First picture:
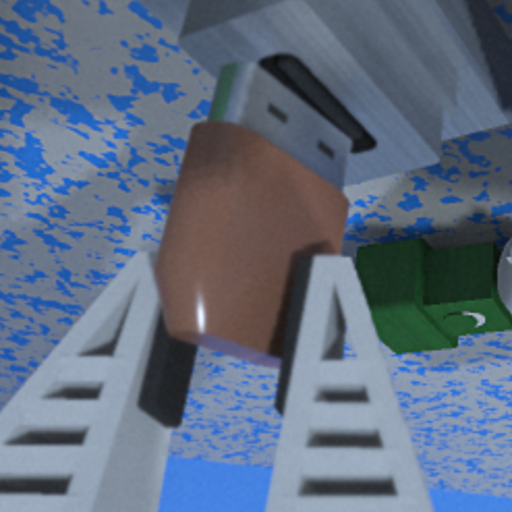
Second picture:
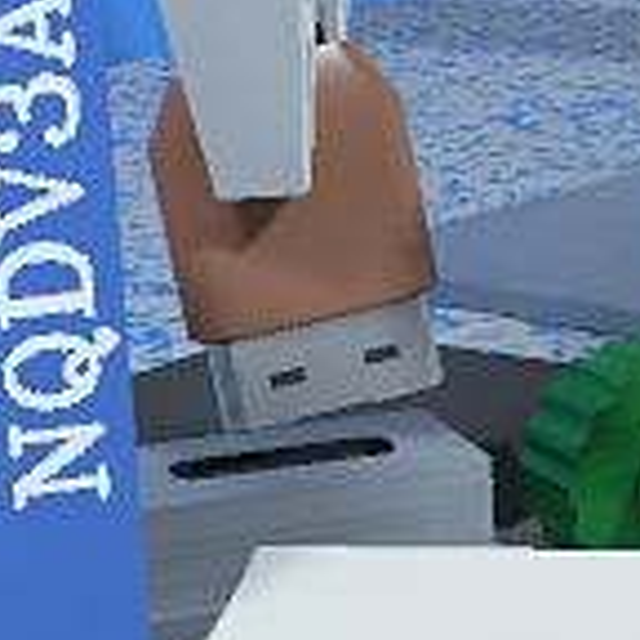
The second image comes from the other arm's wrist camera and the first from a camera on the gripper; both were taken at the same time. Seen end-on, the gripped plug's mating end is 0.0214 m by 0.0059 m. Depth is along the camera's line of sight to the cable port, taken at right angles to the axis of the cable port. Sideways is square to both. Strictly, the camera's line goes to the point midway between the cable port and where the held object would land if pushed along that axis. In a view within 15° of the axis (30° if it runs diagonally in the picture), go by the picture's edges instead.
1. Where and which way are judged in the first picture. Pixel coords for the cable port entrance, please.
(321, 107)
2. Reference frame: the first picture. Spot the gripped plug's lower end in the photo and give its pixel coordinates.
(291, 107)
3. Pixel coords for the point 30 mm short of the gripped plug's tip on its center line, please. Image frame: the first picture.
(243, 322)
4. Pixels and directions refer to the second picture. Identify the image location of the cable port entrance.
(281, 457)
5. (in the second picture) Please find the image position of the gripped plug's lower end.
(334, 406)
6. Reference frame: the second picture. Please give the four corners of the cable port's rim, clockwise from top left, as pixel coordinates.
(161, 463), (381, 433), (403, 451), (178, 482)
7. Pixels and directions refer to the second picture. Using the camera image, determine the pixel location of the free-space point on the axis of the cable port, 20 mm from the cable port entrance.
(268, 252)
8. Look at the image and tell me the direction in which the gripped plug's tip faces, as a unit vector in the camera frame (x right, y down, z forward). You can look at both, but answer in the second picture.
[0.22, 0.97, 0.09]
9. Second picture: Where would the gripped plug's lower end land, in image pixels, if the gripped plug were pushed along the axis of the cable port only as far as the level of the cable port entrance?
(336, 450)
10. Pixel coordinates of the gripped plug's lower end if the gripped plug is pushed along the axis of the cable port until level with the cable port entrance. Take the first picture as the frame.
(296, 82)
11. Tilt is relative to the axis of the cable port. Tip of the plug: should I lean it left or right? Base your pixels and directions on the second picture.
Left.
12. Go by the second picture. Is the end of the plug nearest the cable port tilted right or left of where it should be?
right
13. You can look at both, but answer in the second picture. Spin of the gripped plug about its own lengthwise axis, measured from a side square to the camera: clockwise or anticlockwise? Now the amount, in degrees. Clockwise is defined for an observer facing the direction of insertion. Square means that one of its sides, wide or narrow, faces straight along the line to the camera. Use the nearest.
Anticlockwise, 16°
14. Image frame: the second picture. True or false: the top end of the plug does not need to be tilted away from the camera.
True
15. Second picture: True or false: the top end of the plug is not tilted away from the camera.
False
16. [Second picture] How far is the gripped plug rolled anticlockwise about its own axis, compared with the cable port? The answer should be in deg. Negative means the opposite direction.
1
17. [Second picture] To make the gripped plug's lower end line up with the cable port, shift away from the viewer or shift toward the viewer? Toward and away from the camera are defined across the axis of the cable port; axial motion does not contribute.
Toward
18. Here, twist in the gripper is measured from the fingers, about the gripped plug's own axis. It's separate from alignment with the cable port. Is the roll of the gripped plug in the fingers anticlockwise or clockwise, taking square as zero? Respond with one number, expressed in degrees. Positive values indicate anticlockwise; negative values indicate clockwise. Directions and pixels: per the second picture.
26
